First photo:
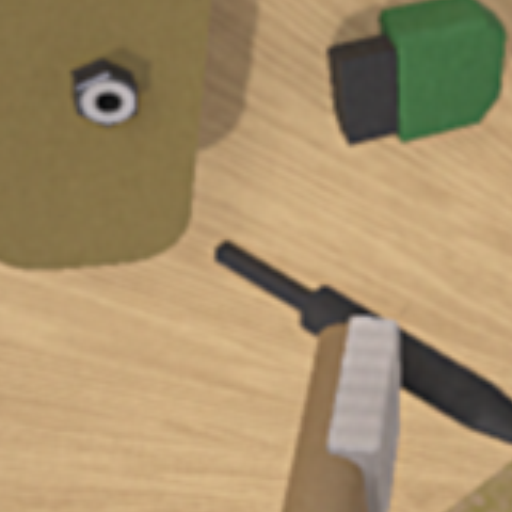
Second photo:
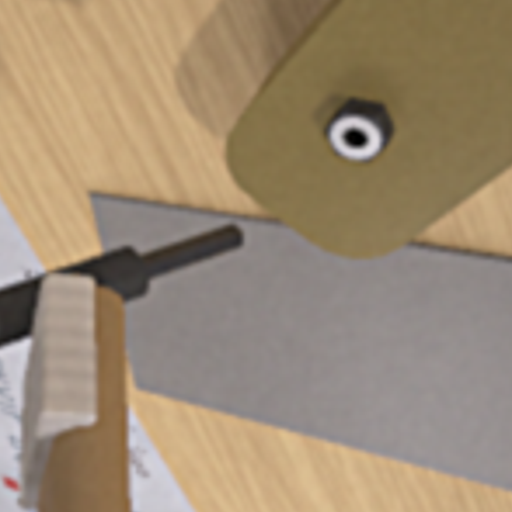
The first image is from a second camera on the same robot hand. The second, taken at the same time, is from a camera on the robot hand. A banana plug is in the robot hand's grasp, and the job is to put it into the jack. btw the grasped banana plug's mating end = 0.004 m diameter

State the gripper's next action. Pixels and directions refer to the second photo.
Tilt the banana plug's rear end 32° right, pivoting on its leading end. Shift the banana plug 8.3 mm right and 2.7 mm to the far side. Then guide it straight in.
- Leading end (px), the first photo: (220, 249)
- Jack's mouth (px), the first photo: (108, 102)
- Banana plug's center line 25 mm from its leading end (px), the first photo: (353, 329)
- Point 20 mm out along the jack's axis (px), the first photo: (136, 184)
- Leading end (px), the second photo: (237, 234)
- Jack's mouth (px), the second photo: (355, 138)
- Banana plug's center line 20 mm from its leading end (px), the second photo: (121, 275)
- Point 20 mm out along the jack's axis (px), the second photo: (316, 211)
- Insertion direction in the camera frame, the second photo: [0.50, -0.67, 0.55]
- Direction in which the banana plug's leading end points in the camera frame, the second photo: [0.88, -0.31, 0.36]
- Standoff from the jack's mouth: 34.6 mm
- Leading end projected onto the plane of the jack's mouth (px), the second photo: (315, 104)
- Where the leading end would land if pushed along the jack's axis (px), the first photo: (163, 105)
